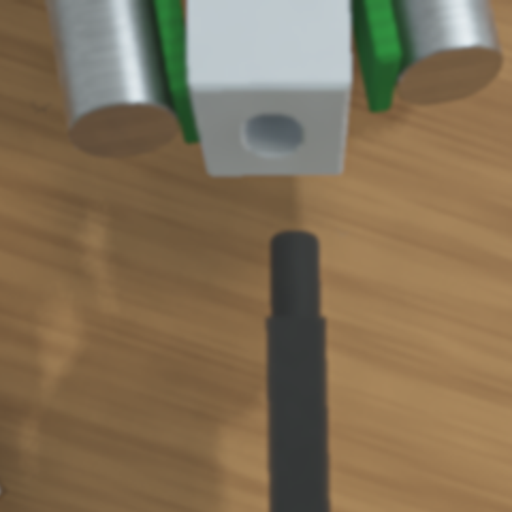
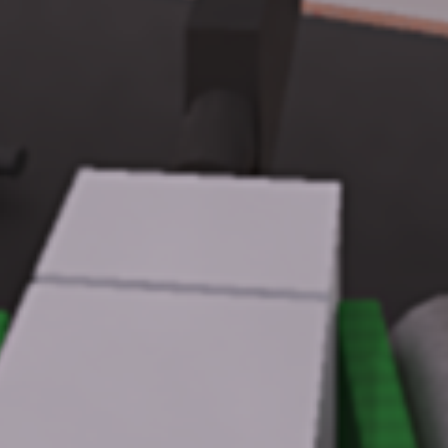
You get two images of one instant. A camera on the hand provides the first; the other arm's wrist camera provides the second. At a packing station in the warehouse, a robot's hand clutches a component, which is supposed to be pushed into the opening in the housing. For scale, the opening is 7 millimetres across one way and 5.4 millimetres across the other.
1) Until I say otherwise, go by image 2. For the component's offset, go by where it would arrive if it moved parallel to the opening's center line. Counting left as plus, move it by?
-1.8 mm

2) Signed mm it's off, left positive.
1.8 mm
